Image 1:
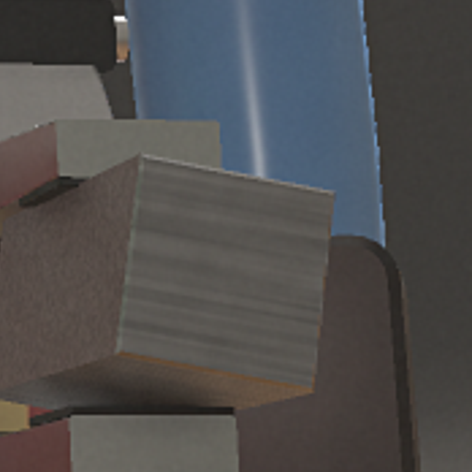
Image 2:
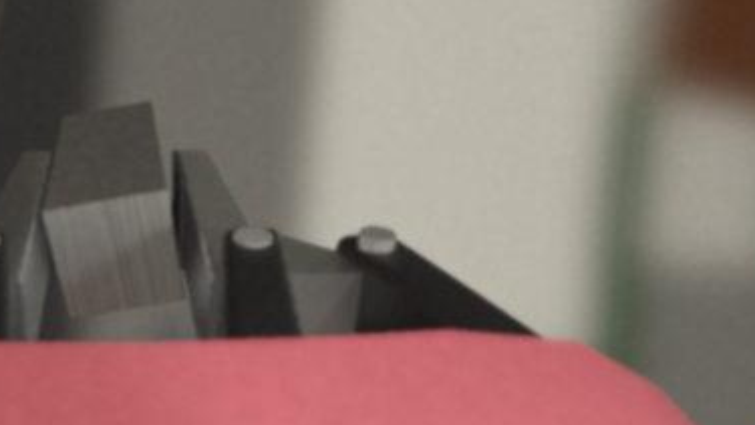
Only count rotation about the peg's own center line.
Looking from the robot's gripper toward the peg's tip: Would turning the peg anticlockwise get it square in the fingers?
no
